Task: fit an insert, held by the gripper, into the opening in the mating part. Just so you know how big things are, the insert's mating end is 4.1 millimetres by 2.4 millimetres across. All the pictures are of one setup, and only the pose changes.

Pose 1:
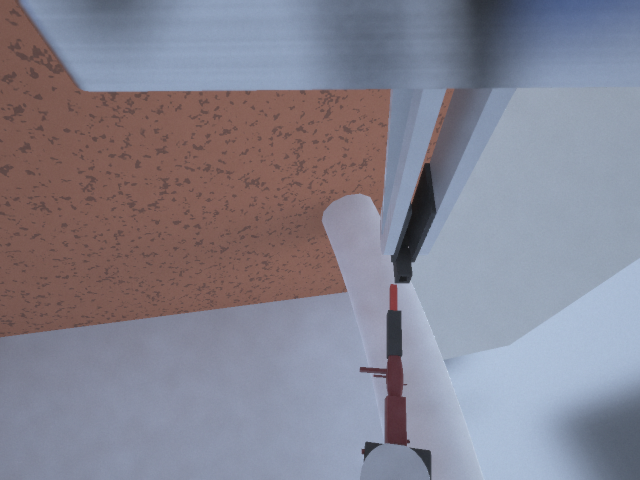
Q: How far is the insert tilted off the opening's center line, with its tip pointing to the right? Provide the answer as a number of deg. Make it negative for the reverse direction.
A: 4

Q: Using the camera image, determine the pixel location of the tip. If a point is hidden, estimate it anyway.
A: (393, 286)

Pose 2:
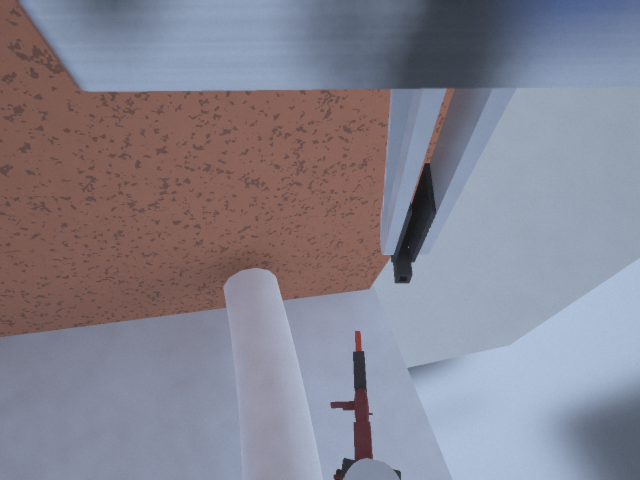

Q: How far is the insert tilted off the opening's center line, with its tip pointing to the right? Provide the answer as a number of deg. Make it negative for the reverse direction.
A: -2

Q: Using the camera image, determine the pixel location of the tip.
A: (357, 333)

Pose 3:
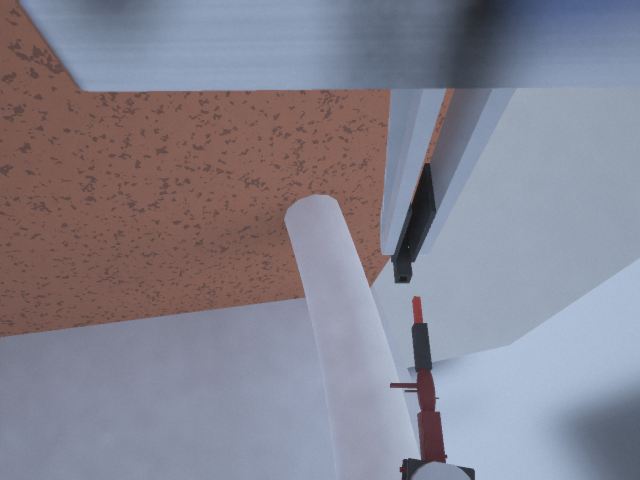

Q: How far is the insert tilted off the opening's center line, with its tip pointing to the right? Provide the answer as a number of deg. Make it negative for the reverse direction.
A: 1

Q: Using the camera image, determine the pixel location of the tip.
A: (416, 298)

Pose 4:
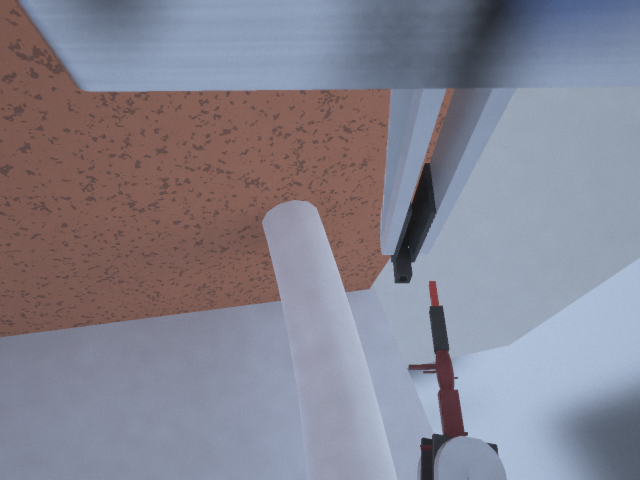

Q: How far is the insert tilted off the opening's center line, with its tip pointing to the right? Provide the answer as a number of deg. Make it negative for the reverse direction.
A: 0

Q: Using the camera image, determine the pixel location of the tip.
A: (432, 283)
